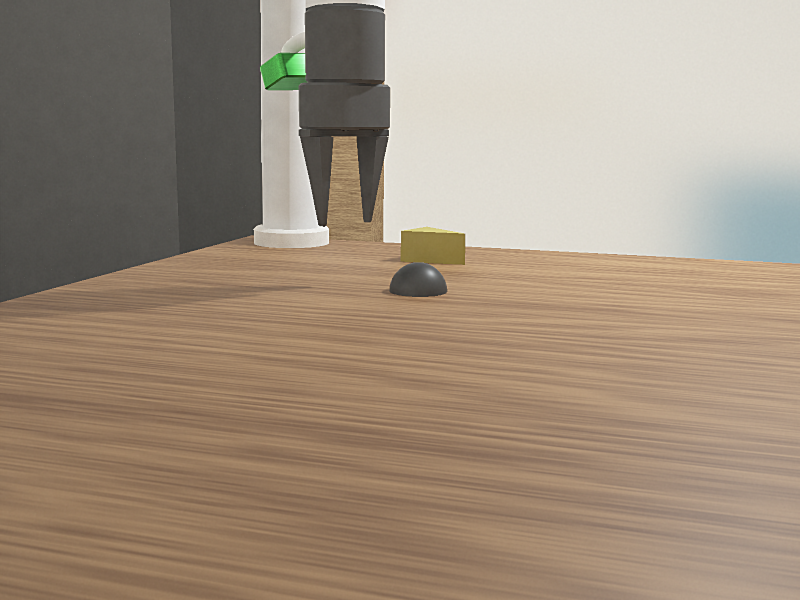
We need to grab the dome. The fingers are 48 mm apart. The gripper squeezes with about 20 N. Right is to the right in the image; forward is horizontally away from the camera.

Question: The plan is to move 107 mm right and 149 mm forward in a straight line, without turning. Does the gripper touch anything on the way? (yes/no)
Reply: no
